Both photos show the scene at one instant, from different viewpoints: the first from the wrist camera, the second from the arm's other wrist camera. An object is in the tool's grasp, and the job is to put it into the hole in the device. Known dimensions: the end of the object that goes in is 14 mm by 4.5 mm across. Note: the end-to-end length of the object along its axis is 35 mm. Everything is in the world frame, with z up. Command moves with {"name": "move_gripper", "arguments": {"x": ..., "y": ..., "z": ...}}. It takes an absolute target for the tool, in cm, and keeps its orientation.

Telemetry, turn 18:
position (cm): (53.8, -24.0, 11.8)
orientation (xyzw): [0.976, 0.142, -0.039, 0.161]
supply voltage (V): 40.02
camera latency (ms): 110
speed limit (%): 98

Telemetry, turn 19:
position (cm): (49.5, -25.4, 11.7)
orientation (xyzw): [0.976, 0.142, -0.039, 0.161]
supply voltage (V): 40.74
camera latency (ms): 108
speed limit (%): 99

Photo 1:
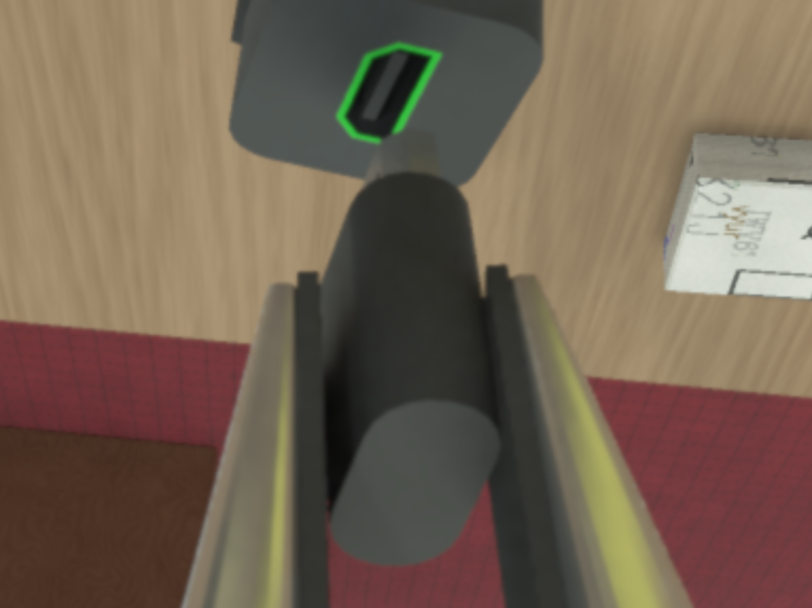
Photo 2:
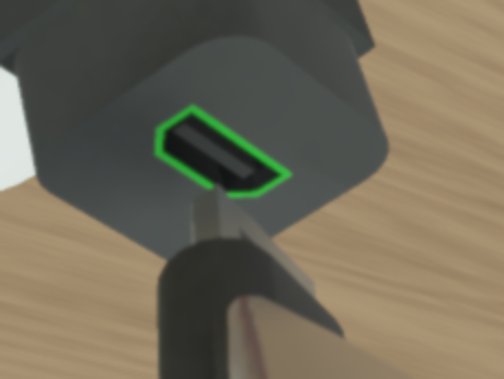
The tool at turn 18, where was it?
(53.8, -24.0, 11.8)

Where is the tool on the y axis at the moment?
-25.4 cm

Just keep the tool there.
{"name": "move_gripper", "arguments": {"x": 49.5, "y": -25.4, "z": 11.7}}
